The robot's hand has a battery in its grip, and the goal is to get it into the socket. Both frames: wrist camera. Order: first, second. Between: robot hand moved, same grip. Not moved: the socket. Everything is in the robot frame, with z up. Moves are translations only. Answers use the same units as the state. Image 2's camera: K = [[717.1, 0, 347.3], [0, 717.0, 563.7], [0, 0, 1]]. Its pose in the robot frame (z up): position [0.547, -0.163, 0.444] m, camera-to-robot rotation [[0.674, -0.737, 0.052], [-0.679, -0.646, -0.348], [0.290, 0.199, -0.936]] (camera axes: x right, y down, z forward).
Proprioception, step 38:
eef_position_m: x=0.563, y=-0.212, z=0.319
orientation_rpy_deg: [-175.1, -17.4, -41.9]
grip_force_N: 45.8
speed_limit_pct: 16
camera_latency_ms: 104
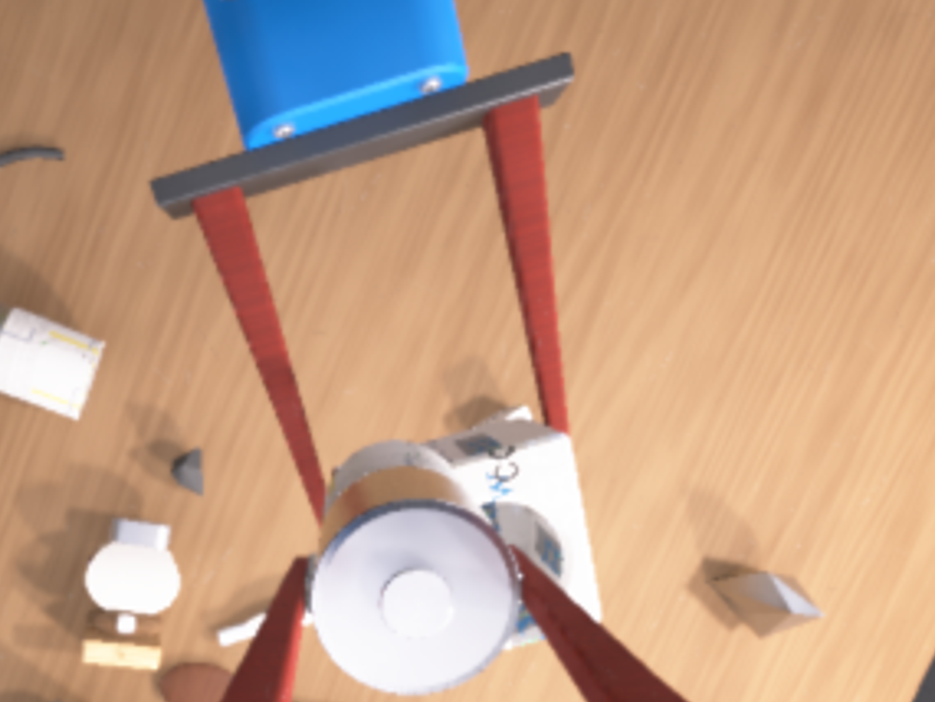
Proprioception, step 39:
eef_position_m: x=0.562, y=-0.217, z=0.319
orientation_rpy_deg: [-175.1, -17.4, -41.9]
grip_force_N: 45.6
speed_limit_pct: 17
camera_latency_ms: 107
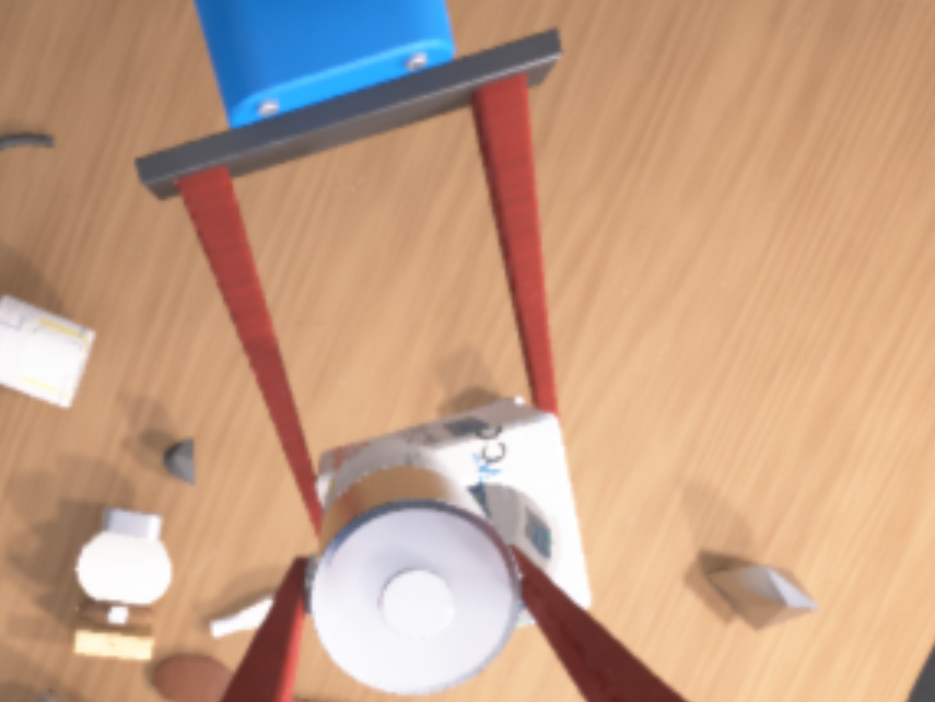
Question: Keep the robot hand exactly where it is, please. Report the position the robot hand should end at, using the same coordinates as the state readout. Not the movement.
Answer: x=0.562, y=-0.217, z=0.319
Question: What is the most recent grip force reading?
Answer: 45.6 N
